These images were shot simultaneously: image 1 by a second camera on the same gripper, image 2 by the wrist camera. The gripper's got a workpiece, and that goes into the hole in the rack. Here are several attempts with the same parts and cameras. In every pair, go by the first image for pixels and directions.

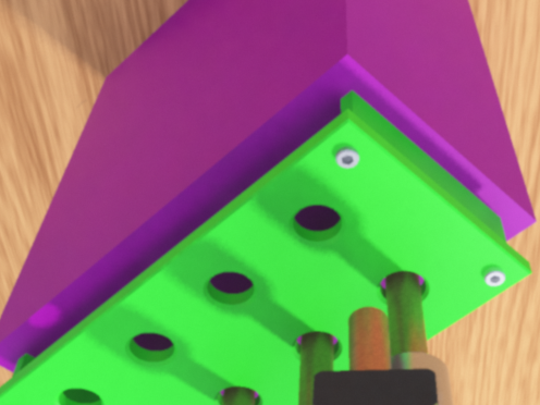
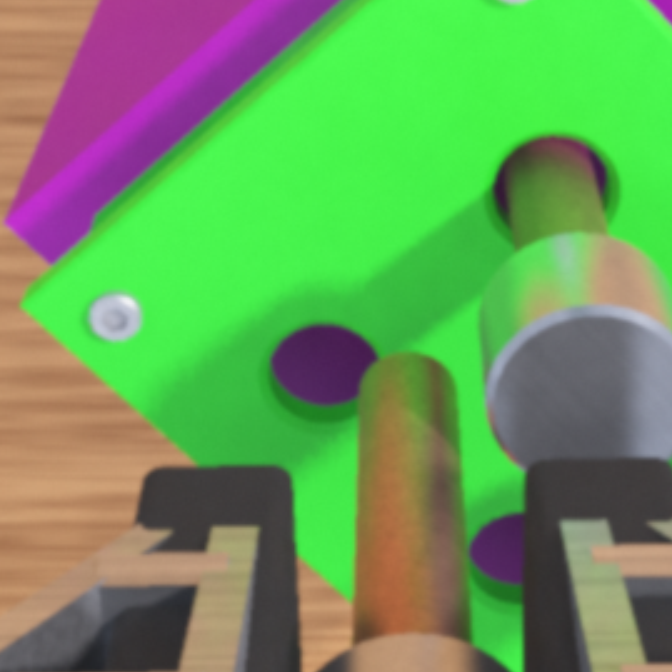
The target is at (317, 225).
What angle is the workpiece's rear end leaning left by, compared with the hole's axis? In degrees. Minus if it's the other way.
0
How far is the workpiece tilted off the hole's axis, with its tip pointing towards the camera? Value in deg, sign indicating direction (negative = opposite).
0
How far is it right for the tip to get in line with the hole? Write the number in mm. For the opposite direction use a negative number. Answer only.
-9.0
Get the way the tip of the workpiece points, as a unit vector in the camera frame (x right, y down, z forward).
[-0.04, -0.51, 0.86]

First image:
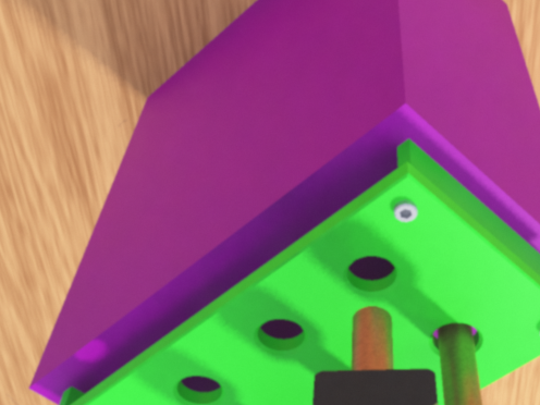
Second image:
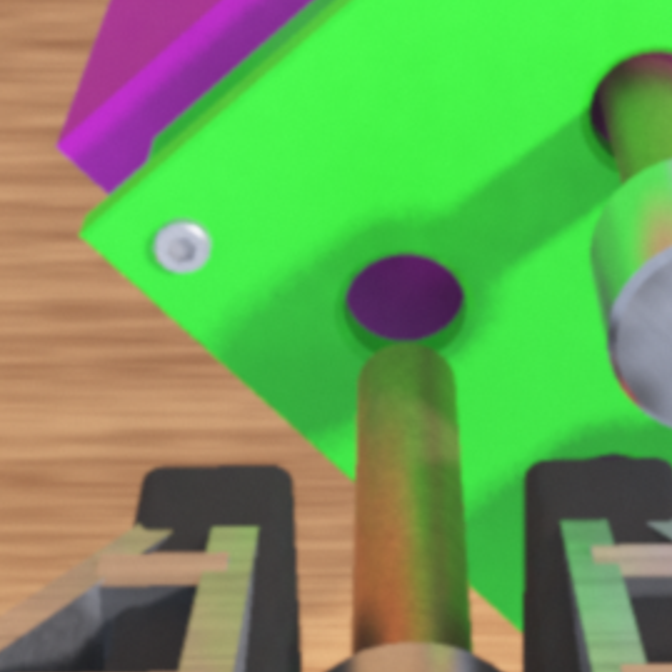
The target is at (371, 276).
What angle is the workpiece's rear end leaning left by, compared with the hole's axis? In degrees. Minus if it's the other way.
0
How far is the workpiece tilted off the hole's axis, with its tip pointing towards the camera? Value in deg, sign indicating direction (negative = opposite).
0
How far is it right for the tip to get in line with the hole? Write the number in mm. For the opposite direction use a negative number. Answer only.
0.0
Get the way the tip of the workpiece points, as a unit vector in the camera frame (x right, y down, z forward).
[0.00, -0.51, 0.86]

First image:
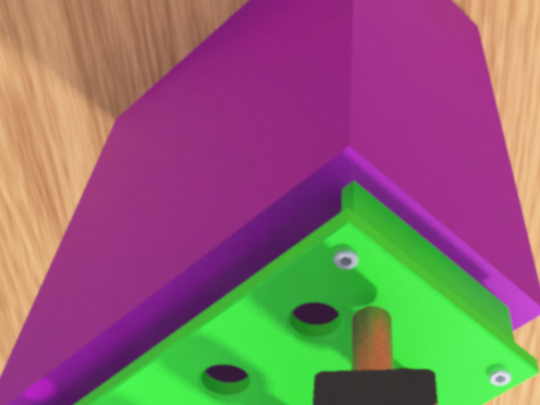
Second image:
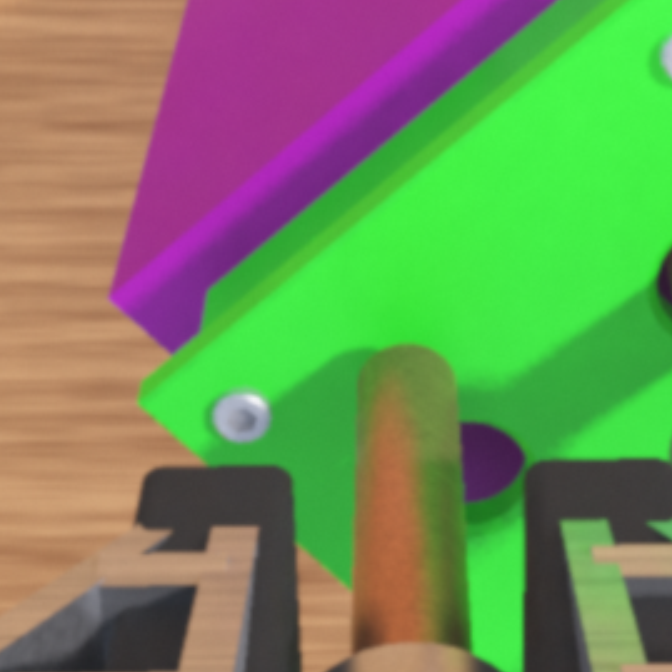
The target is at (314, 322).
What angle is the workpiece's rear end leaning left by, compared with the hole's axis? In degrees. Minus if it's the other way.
0
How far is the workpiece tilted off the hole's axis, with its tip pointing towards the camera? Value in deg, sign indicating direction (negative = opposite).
0
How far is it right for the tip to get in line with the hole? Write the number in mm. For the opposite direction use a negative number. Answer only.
-10.1
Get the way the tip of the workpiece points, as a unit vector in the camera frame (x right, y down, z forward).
[0.00, -0.51, 0.86]

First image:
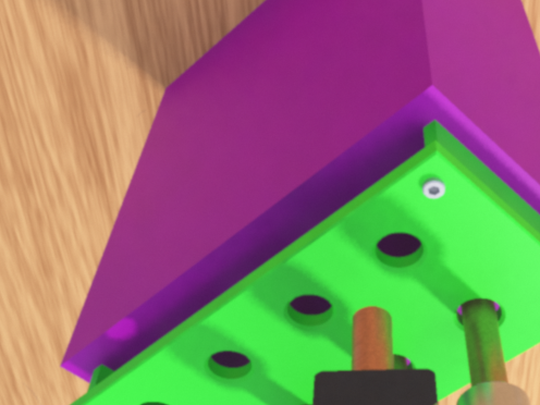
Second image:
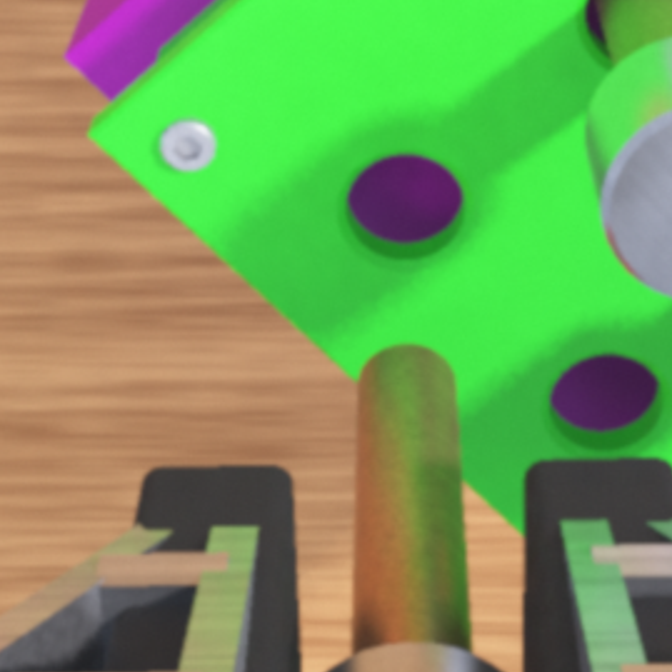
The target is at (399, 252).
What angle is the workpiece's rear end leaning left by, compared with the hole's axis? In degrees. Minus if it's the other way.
0
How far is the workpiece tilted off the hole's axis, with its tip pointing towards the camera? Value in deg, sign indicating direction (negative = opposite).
0
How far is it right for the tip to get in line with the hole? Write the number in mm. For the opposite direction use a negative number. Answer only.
5.3
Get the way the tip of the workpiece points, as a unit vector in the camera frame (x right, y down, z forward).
[0.00, -0.51, 0.86]

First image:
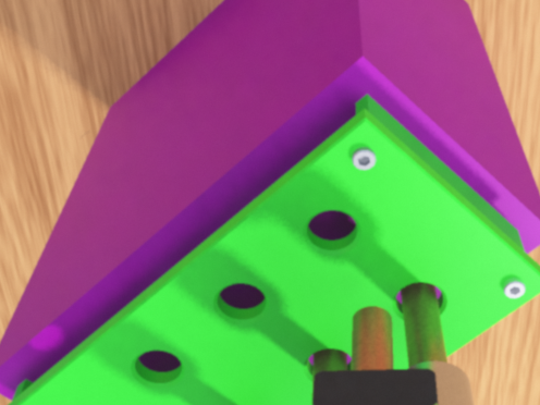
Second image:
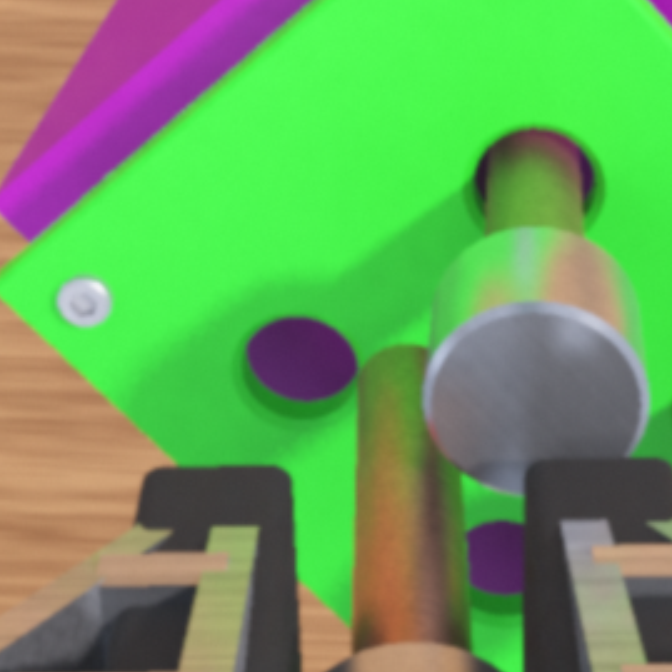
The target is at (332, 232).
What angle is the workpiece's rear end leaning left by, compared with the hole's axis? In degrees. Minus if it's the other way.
2
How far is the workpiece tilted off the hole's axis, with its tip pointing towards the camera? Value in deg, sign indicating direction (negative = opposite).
4
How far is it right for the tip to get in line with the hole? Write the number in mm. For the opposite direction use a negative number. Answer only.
-6.6
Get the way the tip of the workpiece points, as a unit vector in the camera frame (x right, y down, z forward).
[0.00, -0.51, 0.86]
